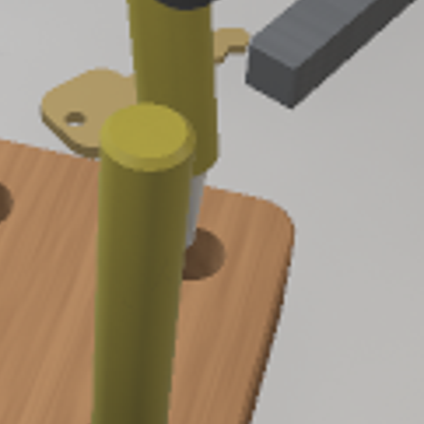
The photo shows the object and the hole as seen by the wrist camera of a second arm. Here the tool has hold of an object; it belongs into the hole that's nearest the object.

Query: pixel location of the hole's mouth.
(189, 252)

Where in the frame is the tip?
(187, 242)

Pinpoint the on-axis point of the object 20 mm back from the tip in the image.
(179, 141)

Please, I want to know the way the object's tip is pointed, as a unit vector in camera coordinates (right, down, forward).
[0.08, 0.69, 0.72]

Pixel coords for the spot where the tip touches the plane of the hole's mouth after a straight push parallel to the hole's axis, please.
(182, 289)

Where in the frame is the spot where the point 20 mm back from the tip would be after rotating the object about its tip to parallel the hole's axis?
(197, 145)

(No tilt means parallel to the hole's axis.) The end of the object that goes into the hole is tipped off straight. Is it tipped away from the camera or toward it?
toward

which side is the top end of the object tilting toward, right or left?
left

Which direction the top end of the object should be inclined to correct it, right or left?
It should be inclined to the right.

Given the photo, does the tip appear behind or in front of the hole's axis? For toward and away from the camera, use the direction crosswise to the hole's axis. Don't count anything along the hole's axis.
In front

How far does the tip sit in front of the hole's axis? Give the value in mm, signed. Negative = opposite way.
7.4

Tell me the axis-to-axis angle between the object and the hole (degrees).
7 deg
